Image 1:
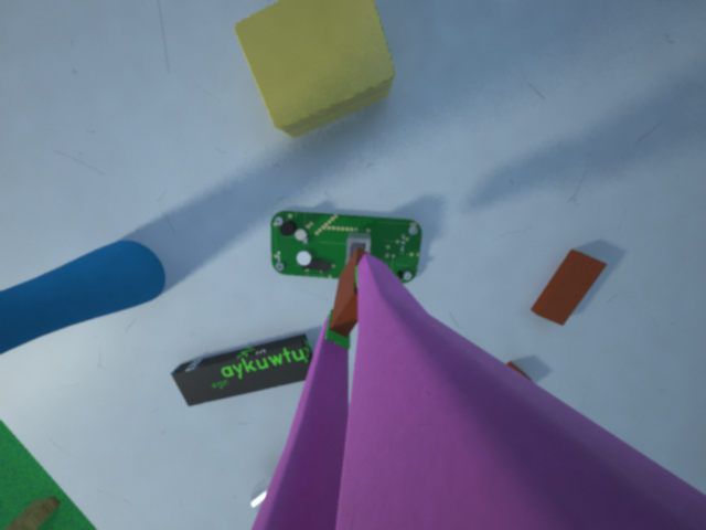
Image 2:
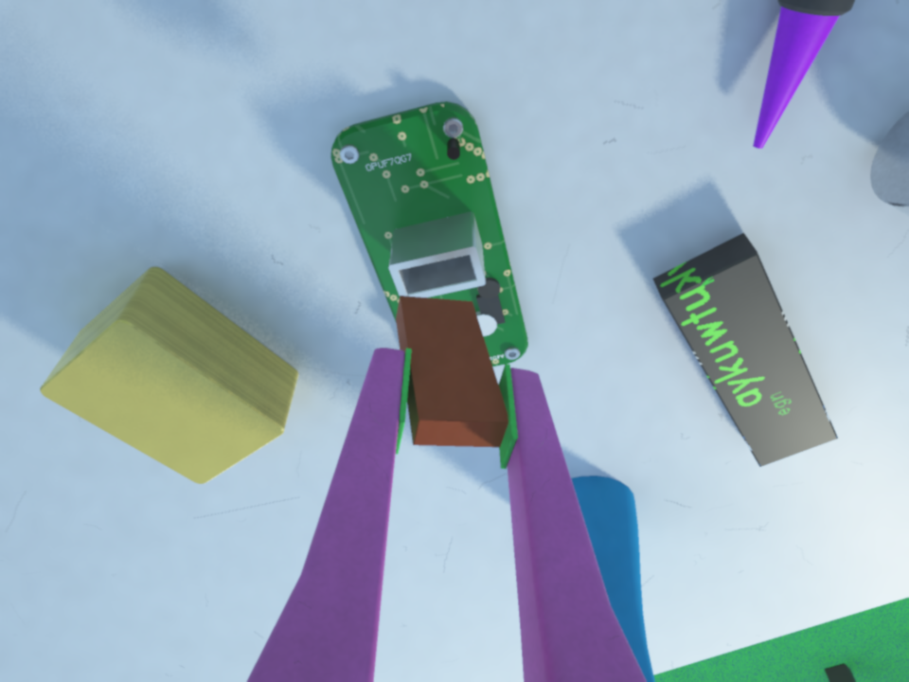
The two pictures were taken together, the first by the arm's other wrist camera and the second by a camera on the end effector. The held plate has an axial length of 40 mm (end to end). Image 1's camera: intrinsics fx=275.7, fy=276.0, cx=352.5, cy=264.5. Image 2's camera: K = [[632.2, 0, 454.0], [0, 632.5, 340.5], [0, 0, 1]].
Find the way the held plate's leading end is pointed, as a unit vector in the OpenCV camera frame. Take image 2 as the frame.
[-0.15, -0.60, 0.78]
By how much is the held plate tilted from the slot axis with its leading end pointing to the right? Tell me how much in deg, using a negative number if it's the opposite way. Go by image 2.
-8
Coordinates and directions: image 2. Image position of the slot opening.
(437, 275)
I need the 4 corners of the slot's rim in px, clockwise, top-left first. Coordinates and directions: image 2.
(398, 270), (469, 255), (476, 279), (407, 294)
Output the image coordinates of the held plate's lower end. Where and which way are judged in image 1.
(354, 264)
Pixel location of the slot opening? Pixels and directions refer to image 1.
(357, 260)
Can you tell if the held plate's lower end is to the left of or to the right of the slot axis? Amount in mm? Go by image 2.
Left, 0.7 mm
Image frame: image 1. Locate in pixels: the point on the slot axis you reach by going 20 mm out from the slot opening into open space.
(356, 272)
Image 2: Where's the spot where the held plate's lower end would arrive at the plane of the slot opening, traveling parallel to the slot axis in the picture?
(434, 279)
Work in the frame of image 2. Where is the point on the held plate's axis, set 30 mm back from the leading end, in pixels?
(453, 398)
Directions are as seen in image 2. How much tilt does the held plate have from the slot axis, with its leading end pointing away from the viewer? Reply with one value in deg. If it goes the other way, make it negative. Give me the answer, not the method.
3
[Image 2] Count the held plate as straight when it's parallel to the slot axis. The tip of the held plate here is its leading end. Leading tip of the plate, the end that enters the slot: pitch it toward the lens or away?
Toward the lens
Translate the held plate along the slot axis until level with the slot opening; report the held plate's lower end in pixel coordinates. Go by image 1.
(355, 258)
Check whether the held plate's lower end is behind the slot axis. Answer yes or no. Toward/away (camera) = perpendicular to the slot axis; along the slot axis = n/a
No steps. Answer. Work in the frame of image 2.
Yes
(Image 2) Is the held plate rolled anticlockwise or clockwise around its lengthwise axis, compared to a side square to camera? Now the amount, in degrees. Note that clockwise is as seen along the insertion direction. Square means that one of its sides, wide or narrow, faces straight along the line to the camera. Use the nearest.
Clockwise, 20°
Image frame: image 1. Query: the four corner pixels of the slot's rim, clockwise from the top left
(351, 242), (366, 243), (363, 277), (349, 276)
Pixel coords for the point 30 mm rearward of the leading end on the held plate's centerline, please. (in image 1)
(351, 300)
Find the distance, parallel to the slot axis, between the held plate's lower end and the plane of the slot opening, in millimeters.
12.2 mm
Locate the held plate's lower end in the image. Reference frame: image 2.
(433, 310)
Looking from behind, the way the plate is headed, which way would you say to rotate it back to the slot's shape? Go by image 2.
Counterclockwise.
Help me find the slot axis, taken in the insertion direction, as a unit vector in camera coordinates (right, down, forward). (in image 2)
[-0.01, -0.64, 0.76]
